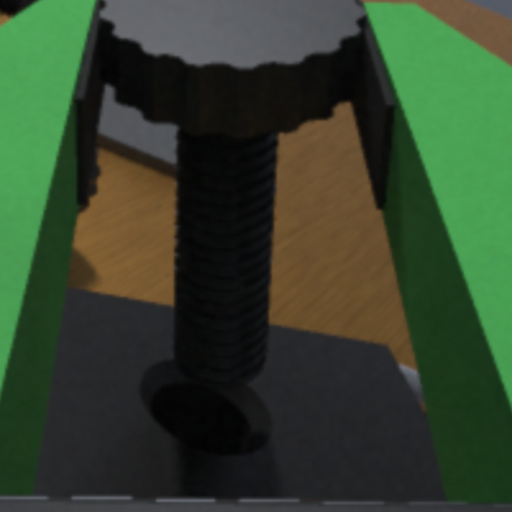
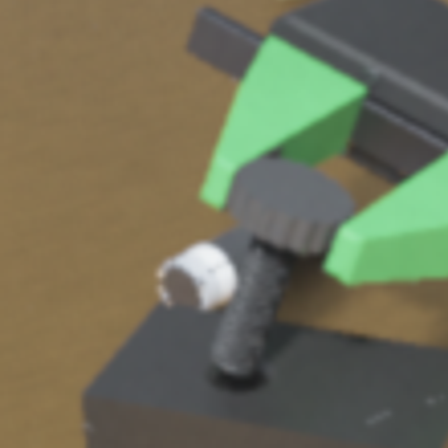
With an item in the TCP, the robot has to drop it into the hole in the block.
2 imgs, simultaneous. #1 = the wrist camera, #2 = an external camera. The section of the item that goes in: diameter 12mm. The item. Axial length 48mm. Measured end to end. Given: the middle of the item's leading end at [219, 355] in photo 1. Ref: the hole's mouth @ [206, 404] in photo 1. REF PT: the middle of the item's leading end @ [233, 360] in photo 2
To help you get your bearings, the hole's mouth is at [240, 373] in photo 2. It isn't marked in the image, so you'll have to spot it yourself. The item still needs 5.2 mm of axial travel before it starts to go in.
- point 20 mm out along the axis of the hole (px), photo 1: [258, 263]
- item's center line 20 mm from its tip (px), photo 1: [224, 221]
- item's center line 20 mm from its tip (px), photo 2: [258, 291]
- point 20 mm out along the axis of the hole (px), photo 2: [237, 301]
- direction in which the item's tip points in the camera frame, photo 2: [-0.33, 0.82, 0.47]
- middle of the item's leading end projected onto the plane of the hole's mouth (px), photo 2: [234, 378]
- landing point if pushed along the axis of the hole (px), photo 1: [206, 391]

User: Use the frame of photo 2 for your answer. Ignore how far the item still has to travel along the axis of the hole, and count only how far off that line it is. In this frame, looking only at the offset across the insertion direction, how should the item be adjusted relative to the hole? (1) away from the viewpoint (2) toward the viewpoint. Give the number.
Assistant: 1

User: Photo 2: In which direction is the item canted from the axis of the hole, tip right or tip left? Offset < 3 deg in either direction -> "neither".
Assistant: left

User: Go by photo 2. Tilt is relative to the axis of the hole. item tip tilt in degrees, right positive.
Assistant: -19

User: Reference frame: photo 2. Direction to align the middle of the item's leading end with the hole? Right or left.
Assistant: right

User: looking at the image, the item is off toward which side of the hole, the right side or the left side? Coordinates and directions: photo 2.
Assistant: the left side

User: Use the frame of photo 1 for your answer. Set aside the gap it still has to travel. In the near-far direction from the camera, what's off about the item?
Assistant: It's too far from the camera.
